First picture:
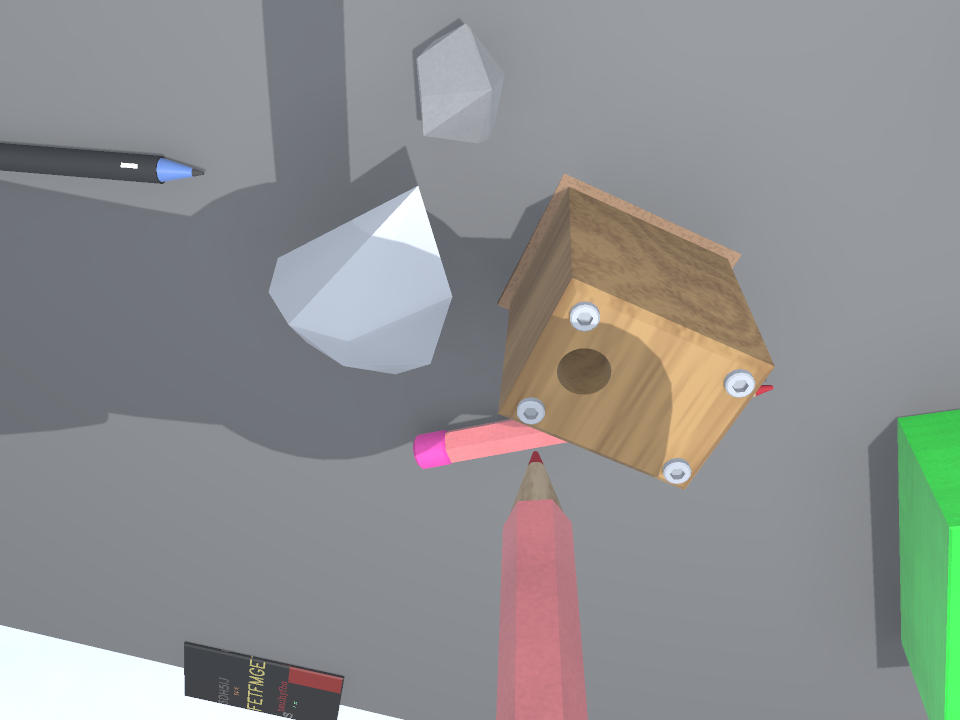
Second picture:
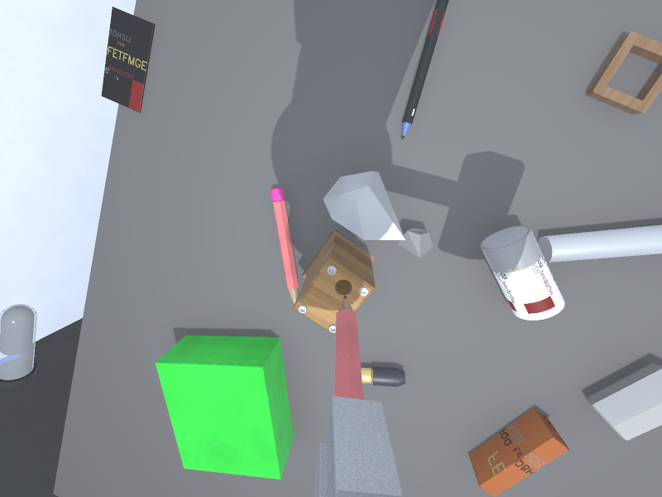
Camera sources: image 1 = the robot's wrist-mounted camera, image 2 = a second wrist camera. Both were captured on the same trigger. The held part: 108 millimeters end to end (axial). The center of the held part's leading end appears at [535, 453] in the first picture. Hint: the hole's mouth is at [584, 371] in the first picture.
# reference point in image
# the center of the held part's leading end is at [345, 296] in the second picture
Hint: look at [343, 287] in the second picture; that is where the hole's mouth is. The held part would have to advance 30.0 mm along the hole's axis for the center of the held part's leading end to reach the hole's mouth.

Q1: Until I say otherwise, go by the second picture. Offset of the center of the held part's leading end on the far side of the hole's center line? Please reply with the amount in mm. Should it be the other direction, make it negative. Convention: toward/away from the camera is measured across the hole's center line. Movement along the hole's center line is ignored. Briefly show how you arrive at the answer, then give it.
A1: The second picture: leading end at [345, 296], hole at [343, 287]
The first picture: leading end at [535, 453], hole at [584, 371]
Let g be the gap along the axis, d the offset away from the second picture's camera, and s the offset to the right in the second picture
s ≈ 1.5 mm
In the second picture it looks 4.7 mm out along the axis: 0.44 g + 0.9 d - 0.01 s = 4.7
In the first picture it looks 14.2 mm out along the axis: 0.51 g - 0.01 d - 0.86 s = 14.2
Solving: g = 30.2 mm, d = -9.5 mm
Final answer: -9.5
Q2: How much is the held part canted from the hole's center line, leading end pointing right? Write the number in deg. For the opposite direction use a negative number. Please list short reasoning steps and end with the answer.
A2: Leading end at [345, 296]
50 mm back along its center line: [347, 362]
If it were straight, that would be at [340, 357]
The difference has a component of 7.1 px right
At about 2.62 px/mm, that's 7.1 / 2.62 = 2.7 mm
Its tail end leans asin(2.7 / 50) = 3° that way, so its leading end points left
Final answer: -3
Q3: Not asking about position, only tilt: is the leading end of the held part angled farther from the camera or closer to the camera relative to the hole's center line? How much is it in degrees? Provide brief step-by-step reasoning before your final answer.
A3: Leading end at [345, 296]
50 mm back along its center line: [347, 362]
If it were straight, that would be at [340, 357]
The difference has a component of 4.2 px farther from the camera
At about 2.16 px/mm, that's 4.2 / 2.16 = 1.9 mm
Its tail end leans asin(1.9 / 50) = 2° that way, so its leading end points closer to the camera
Final answer: closer, 2 deg
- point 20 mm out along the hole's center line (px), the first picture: [586, 426]
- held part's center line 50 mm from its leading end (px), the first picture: [540, 669]
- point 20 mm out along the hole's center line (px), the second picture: [342, 302]
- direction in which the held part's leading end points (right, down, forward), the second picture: [0.04, -0.35, 0.94]
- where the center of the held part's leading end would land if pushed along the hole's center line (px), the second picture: [346, 274]
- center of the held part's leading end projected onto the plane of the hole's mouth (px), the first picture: [538, 368]
